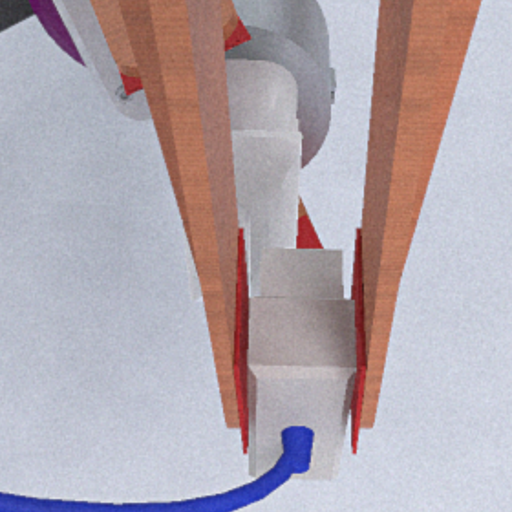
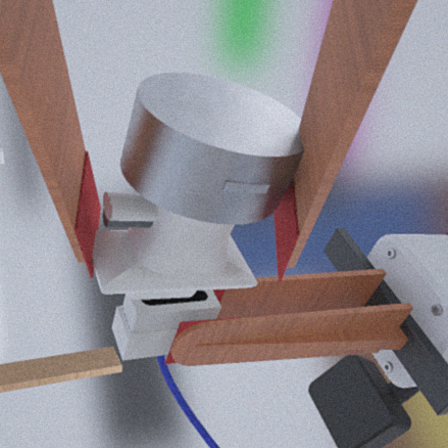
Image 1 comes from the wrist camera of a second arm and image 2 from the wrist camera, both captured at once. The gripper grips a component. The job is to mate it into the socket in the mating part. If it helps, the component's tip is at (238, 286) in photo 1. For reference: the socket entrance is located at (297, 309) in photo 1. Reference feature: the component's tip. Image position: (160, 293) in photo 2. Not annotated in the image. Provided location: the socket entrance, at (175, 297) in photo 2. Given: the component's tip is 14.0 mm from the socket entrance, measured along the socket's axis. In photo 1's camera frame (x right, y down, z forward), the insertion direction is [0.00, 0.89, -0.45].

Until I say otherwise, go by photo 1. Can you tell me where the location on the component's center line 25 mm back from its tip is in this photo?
(240, 181)

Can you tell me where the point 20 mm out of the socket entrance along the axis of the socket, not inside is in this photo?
(297, 217)

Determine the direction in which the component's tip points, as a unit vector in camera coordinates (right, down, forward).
[0.01, 0.91, -0.42]

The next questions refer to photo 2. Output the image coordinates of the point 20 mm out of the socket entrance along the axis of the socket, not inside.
(189, 254)

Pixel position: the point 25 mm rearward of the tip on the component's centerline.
(183, 231)

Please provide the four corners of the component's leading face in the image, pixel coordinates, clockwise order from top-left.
(124, 290), (189, 287), (193, 296), (128, 300)

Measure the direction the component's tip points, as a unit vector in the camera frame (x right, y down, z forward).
[-0.29, 0.70, 0.66]

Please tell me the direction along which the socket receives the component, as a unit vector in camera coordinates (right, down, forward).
[-0.25, 0.70, 0.67]

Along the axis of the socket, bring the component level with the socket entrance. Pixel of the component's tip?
(150, 323)

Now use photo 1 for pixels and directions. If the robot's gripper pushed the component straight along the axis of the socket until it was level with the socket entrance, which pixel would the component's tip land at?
(236, 349)

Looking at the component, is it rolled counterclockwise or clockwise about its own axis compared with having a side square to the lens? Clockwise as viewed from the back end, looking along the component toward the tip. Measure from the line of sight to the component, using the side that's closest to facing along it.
clockwise

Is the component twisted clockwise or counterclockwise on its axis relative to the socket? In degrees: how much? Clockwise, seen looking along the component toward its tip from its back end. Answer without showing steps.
0°

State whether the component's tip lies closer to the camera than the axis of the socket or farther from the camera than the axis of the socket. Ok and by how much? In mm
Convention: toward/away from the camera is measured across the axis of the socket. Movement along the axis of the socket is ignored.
12.3 mm farther

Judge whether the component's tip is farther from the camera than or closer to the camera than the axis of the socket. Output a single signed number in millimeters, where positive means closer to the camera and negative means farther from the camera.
-12.3

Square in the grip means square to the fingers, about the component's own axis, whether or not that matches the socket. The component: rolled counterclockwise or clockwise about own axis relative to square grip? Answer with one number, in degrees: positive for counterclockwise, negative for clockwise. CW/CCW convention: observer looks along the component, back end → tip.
21

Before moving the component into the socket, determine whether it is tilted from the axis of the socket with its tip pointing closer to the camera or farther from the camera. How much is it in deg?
2° farther

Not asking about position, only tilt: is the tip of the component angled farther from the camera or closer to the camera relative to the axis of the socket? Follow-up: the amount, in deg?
2° farther

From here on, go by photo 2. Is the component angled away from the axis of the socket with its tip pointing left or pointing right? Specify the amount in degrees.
2° left

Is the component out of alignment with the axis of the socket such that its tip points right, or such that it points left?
left
